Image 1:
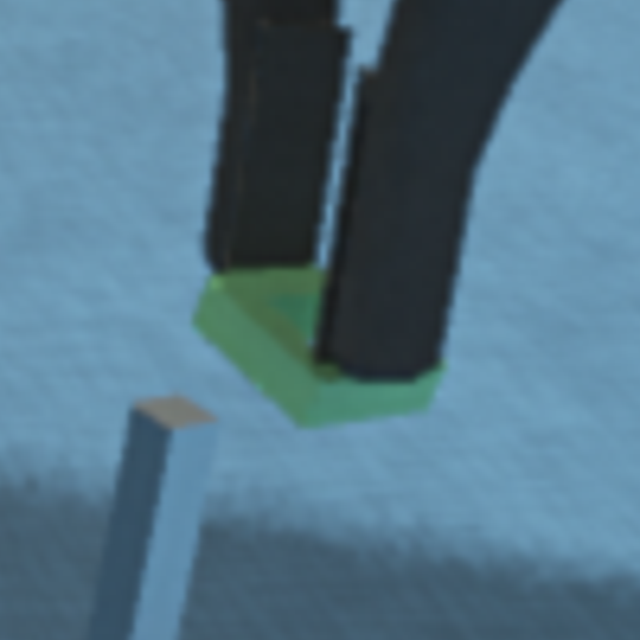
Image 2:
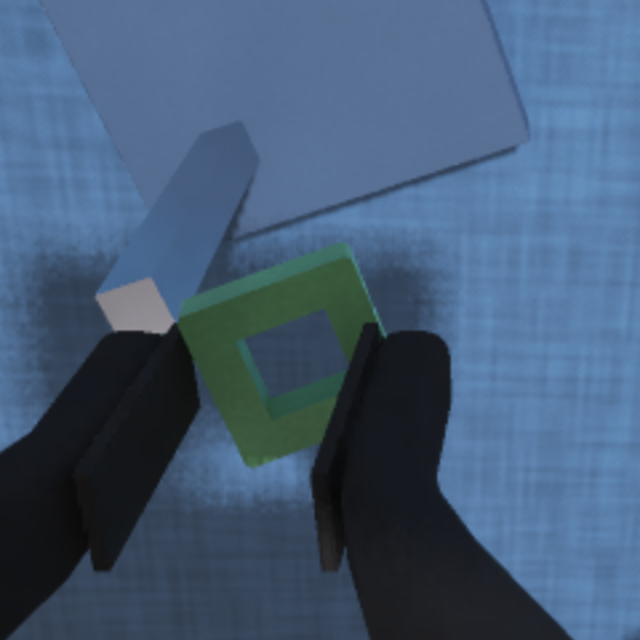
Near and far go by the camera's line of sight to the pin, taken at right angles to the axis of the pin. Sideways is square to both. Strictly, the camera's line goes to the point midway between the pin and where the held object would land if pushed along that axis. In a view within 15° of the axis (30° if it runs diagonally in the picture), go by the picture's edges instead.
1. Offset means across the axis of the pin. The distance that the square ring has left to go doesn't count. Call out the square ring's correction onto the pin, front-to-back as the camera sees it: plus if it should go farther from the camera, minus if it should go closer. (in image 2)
+10.4 mm

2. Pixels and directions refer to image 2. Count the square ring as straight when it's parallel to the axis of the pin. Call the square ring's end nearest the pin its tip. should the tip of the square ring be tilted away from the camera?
no

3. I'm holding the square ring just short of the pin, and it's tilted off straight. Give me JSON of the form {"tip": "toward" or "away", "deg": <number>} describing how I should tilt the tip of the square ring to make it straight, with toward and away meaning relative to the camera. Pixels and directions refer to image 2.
{"tip": "toward", "deg": 9}

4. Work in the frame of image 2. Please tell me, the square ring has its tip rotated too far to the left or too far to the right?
Too far to the left.

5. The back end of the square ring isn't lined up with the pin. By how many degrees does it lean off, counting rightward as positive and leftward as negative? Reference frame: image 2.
+6°

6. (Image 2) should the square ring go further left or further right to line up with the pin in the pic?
further left

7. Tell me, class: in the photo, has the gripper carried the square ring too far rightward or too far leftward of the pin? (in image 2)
It has carried it too far rightward.

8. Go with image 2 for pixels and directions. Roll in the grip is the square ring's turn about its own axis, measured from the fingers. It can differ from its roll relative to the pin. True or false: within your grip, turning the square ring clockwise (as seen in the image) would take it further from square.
False
